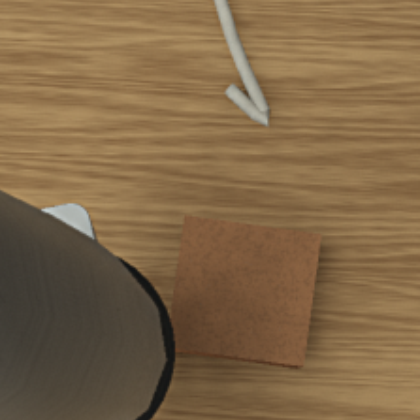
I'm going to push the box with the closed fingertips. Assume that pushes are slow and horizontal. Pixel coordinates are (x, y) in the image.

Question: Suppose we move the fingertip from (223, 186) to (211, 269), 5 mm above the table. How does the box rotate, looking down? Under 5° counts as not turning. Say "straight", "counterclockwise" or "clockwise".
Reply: counterclockwise
